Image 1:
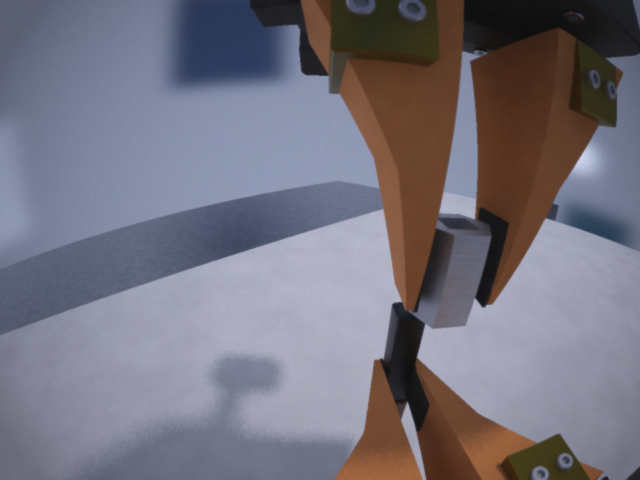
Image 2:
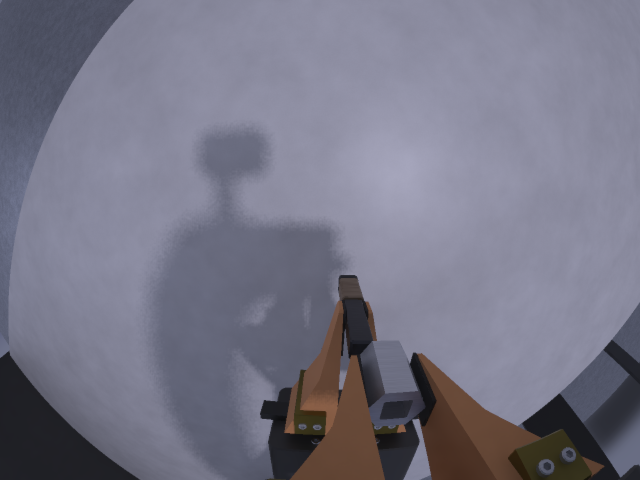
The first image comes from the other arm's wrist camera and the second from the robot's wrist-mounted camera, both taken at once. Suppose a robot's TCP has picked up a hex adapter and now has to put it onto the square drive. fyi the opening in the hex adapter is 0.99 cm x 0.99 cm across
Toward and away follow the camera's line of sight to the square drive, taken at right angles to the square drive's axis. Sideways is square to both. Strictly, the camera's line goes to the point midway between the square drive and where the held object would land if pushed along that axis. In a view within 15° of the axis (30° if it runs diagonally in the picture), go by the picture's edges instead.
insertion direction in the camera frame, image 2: [0.01, -0.23, 0.97]
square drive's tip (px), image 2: (361, 351)
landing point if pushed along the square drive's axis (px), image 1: (438, 311)

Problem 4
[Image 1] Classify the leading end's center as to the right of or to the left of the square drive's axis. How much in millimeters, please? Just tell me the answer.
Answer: right, 9.3 mm

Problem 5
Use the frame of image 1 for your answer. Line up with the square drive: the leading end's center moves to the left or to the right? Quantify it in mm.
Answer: left, 9.3 mm
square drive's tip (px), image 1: (409, 307)
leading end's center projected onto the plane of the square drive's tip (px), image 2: (381, 356)
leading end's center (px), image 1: (438, 309)
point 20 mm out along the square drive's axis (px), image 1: (418, 247)
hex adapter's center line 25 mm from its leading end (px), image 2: (394, 403)
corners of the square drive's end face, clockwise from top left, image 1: (394, 301), (417, 301), (424, 314), (400, 315)

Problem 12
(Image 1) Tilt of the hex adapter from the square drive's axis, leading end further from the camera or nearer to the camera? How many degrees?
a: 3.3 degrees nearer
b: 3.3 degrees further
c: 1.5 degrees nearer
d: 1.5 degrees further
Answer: b

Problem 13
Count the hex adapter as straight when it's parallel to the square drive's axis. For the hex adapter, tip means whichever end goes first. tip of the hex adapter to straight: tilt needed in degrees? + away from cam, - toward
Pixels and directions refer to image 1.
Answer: -3.3°
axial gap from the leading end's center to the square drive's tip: 0.8 mm
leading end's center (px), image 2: (382, 357)

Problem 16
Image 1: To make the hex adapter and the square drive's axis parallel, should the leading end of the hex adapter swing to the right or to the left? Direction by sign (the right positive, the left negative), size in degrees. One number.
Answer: 1.9

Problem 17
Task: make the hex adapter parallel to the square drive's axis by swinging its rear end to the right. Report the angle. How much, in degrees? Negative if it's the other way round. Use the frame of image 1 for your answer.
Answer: -1.9
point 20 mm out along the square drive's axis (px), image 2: (367, 384)
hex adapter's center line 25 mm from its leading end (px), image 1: (455, 233)
